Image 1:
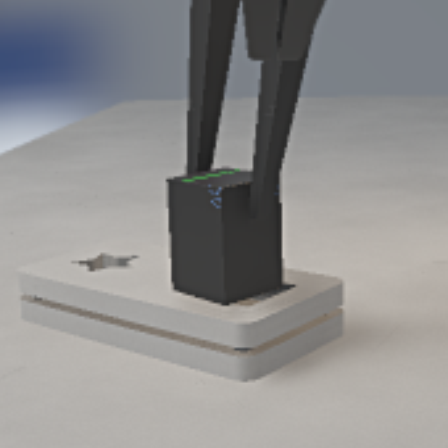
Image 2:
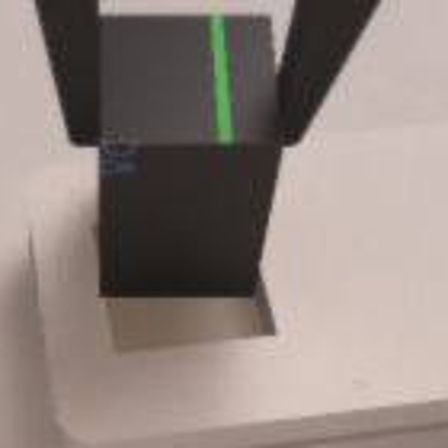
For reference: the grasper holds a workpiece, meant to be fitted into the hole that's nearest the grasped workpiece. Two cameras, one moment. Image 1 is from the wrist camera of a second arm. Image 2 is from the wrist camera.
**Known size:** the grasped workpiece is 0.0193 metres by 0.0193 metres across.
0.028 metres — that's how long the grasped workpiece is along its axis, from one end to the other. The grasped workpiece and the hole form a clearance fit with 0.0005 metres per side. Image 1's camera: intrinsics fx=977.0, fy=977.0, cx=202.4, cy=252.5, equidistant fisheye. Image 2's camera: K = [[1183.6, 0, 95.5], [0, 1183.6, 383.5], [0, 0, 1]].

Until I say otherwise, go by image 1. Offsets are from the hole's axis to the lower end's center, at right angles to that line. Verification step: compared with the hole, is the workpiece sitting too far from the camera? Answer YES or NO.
NO
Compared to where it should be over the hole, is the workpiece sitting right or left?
left
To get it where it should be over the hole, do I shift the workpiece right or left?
right
